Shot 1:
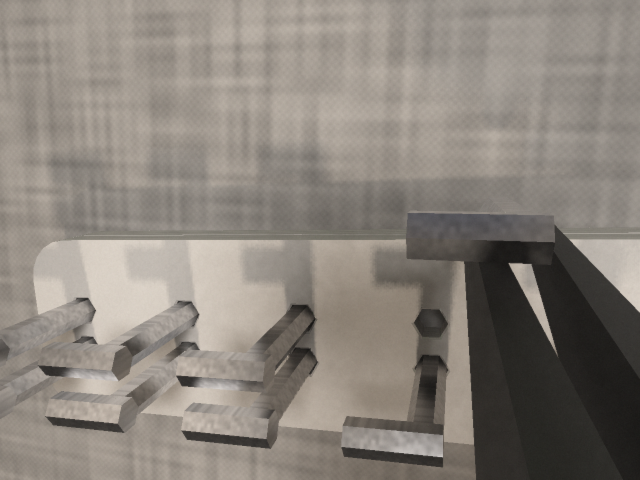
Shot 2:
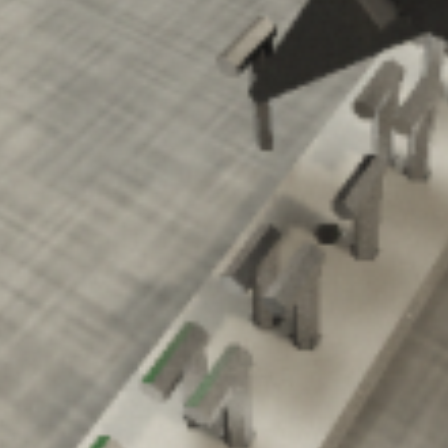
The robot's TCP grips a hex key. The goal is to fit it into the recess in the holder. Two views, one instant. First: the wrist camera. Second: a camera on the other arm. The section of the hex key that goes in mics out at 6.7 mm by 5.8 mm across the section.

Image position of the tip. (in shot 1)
(496, 211)

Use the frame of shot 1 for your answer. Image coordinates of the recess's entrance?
(430, 323)

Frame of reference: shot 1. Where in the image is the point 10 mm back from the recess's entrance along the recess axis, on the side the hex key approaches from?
(428, 340)

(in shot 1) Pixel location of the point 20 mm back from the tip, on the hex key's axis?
(506, 222)

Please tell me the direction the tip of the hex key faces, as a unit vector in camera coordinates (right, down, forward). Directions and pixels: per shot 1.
[0.25, -0.13, 0.96]

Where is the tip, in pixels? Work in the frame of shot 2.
(267, 143)

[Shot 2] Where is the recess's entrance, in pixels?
(327, 232)

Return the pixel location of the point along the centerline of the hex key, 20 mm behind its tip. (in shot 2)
(263, 88)

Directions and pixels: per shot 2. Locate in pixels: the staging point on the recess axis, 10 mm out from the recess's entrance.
(328, 208)

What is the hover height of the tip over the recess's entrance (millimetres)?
7.6 mm

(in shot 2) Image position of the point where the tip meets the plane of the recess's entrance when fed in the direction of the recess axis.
(268, 162)

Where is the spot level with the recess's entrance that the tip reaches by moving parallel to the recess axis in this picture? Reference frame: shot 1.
(493, 207)

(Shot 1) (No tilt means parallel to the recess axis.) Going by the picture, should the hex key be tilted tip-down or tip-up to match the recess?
tip-up

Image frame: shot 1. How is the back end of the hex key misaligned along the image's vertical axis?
Tilted up

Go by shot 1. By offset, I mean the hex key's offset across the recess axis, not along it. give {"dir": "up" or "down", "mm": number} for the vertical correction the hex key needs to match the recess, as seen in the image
{"dir": "down", "mm": 26.0}

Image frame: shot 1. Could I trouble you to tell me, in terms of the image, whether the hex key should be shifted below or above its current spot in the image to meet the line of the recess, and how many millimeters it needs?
Below, 26.0 mm
